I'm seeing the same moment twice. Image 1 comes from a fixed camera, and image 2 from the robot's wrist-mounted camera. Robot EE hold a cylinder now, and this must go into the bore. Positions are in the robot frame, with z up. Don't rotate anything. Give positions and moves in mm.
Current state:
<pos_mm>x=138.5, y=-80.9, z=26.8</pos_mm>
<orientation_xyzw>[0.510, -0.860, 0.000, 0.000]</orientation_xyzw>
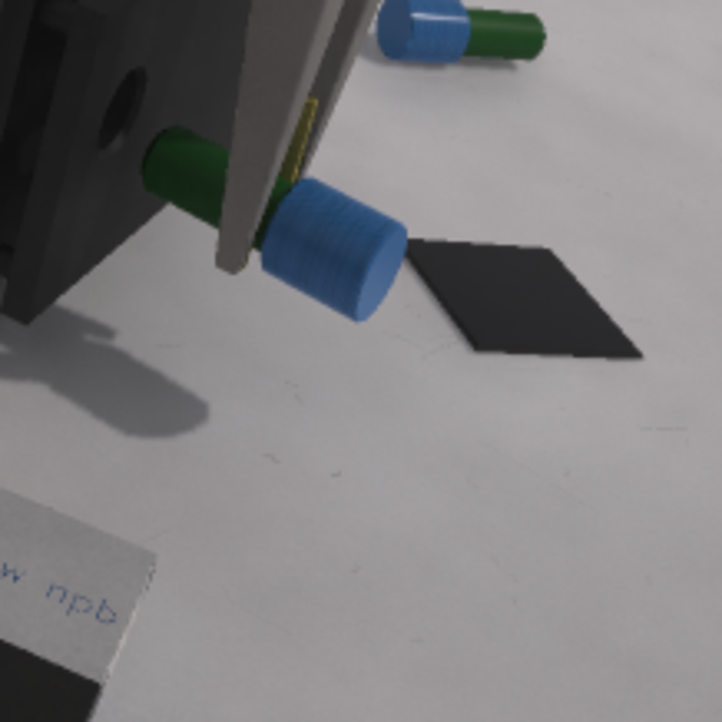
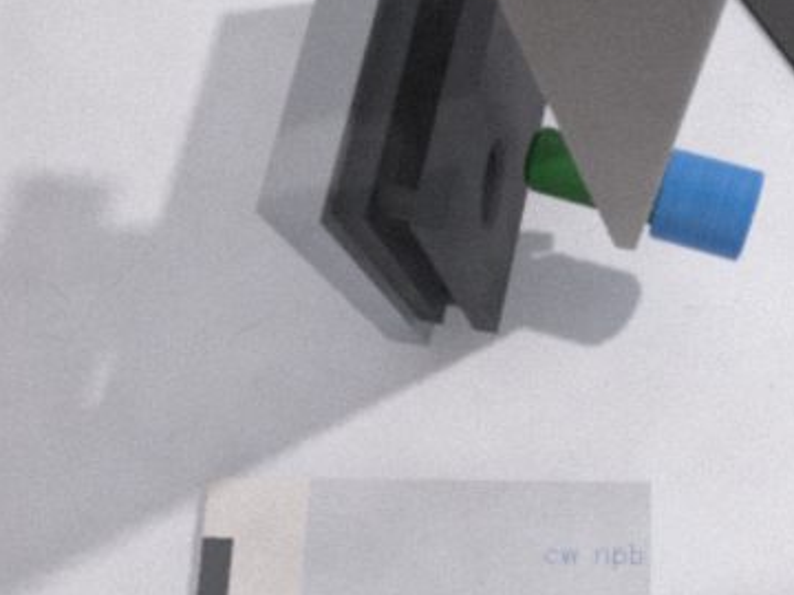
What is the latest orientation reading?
[0.510, -0.860, 0.000, 0.000]

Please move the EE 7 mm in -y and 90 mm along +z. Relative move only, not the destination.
x=0.0, y=-7.0, z=90.0
